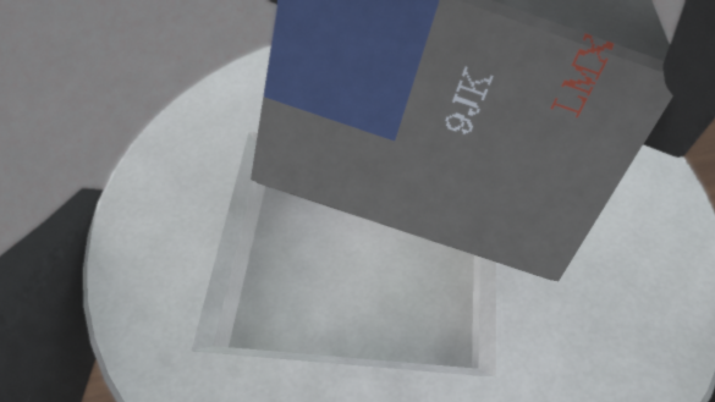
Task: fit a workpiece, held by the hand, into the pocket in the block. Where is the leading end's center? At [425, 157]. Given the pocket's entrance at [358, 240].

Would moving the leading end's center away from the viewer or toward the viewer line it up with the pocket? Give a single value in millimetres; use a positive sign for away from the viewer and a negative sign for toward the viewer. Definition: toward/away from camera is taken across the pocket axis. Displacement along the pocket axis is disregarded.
0
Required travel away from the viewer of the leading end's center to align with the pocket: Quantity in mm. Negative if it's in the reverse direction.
0
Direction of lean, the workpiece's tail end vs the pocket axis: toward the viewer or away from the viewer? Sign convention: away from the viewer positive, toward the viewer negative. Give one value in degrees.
+15
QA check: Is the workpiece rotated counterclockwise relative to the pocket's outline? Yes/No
No
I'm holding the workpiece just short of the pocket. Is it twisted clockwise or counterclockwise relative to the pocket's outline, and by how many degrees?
Clockwise, 7 degrees.
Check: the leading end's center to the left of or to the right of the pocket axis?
right
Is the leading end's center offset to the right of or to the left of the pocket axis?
right
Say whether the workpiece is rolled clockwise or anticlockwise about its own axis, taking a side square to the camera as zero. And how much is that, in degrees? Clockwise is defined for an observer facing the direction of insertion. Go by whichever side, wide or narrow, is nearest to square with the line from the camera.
anticlockwise, 3 deg
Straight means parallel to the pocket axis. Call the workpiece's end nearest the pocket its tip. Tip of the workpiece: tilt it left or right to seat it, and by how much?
Right by 14°
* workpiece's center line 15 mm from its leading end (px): [467, 38]
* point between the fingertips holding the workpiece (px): [477, 38]
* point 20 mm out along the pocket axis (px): [356, 139]
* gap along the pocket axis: 17 mm
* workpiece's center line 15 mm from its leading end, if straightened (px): [435, 53]
